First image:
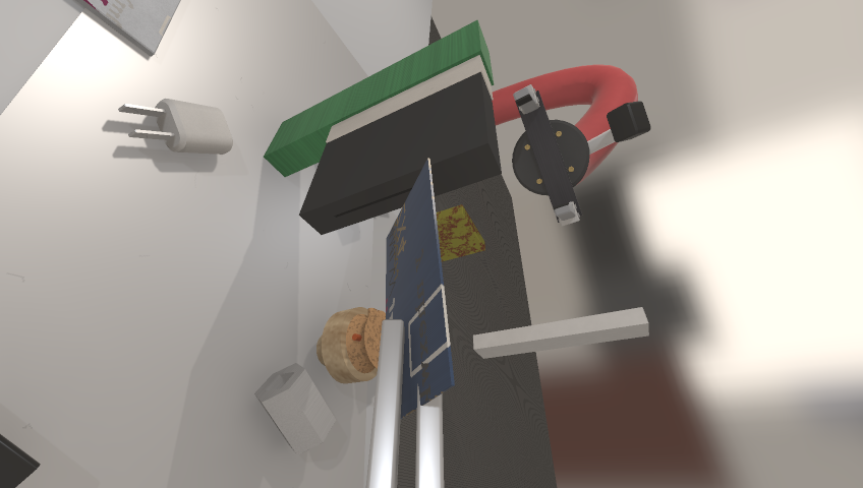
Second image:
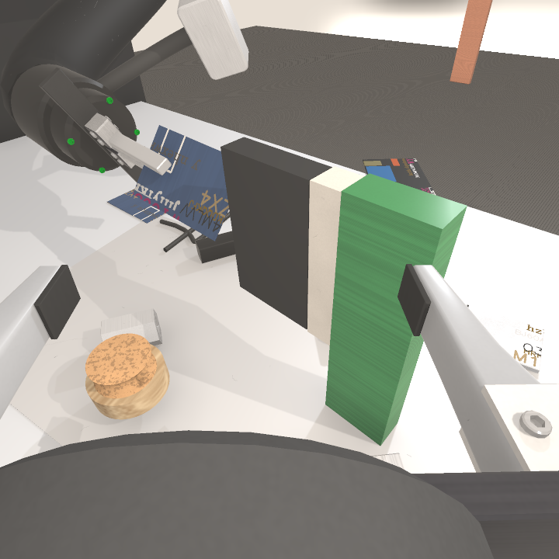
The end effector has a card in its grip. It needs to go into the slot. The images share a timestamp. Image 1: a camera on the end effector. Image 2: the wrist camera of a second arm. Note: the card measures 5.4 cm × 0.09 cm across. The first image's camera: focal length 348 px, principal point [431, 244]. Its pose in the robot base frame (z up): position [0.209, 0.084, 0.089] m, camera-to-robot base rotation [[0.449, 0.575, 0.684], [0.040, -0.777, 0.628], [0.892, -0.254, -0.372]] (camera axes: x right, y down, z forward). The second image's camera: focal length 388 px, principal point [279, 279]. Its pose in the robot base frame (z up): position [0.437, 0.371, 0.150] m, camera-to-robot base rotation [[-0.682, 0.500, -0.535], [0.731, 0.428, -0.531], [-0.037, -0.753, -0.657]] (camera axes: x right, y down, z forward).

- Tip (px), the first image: [405, 203]
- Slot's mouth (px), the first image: [379, 200]
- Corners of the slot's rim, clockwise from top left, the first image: [335, 215], [426, 182], [428, 184], [337, 217]
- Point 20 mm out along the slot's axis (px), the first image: [373, 231]
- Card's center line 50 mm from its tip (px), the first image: [409, 303]
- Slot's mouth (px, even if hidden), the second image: [242, 230]
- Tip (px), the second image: [231, 202]
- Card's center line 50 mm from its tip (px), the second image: [178, 176]
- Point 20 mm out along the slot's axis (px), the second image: [222, 219]
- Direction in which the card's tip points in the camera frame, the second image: [0.78, 0.45, -0.43]
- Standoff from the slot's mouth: 0.95 cm
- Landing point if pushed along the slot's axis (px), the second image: [241, 207]
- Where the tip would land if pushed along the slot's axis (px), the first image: [407, 188]

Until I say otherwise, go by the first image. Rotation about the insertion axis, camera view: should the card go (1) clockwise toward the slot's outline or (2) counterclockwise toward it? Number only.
1

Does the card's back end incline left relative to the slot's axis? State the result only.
No

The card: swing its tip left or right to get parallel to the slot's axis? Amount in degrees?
Right, 7°

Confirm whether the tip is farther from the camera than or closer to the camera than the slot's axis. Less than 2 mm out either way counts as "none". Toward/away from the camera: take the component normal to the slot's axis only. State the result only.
Closer

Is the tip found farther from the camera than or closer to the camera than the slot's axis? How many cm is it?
Closer, 1.08 cm

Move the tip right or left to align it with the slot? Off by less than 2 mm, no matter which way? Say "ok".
Left

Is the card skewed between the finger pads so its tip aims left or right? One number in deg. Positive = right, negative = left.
-4

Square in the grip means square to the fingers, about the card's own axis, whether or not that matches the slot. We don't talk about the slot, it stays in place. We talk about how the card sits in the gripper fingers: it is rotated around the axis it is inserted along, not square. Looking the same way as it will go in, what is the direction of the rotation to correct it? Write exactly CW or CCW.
CCW
